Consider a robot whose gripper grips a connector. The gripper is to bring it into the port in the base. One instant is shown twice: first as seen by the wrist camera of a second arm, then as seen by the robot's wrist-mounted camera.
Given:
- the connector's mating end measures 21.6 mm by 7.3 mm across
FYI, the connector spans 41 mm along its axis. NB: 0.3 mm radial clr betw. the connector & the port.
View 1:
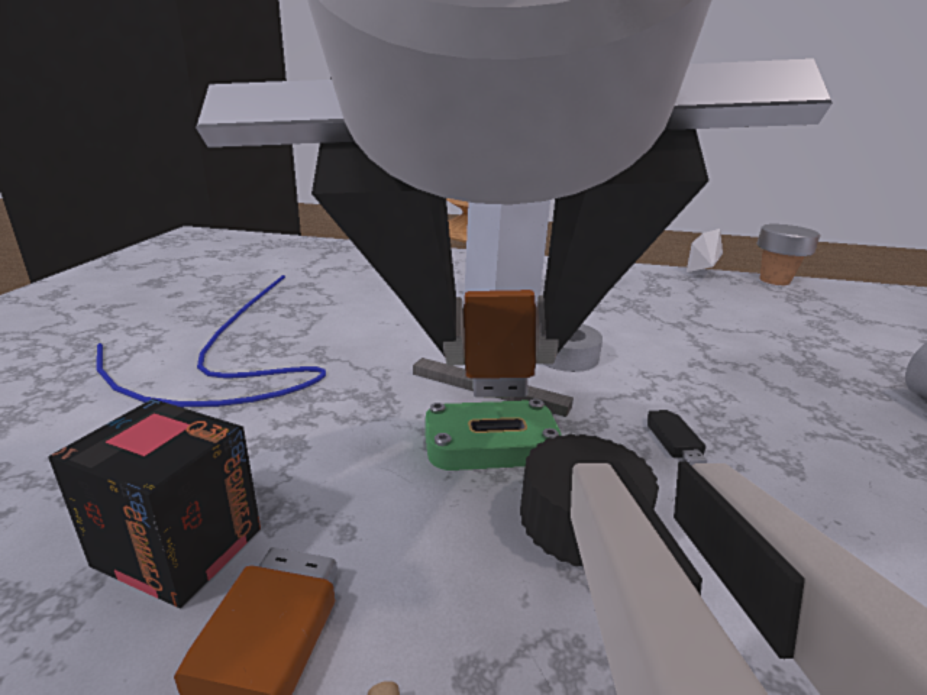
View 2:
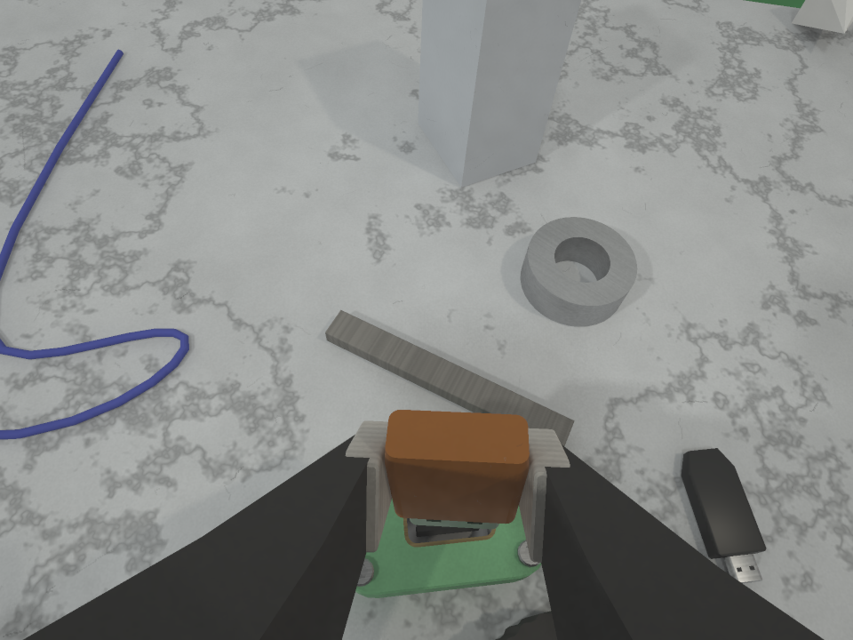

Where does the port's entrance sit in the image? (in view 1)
[497, 425]

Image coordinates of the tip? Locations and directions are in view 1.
[500, 393]

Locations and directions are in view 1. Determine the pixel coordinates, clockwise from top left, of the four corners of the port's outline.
[469, 420], [521, 418], [526, 429], [472, 431]

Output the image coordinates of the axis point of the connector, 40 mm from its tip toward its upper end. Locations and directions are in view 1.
[499, 296]

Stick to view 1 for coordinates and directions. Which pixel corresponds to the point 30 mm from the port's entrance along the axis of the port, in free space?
[503, 360]

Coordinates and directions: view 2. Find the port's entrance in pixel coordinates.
[449, 523]

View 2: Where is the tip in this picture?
[454, 512]

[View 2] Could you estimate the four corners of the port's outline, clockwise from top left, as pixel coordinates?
[406, 512], [488, 503], [493, 535], [409, 544]

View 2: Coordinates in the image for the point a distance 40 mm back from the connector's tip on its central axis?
[457, 438]

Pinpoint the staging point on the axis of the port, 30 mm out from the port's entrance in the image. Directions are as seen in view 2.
[460, 497]

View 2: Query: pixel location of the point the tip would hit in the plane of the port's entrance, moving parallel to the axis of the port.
[449, 524]

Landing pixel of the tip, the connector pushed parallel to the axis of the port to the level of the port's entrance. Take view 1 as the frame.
[497, 425]

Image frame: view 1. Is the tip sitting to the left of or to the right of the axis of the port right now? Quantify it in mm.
0 mm

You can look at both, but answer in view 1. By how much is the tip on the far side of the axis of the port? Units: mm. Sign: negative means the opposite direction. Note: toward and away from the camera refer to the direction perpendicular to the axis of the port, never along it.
0

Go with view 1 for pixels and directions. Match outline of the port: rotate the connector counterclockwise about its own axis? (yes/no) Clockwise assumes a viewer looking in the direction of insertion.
Yes

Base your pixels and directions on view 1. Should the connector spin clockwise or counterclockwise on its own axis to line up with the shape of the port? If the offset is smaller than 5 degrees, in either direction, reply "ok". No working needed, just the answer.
Counterclockwise

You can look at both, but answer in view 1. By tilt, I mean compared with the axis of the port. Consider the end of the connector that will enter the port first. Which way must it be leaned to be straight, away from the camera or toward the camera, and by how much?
Away from the camera, 7°

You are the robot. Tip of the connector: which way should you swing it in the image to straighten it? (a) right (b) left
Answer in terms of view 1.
b

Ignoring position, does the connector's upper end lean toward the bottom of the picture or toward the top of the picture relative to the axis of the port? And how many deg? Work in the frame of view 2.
Up, 7 degrees
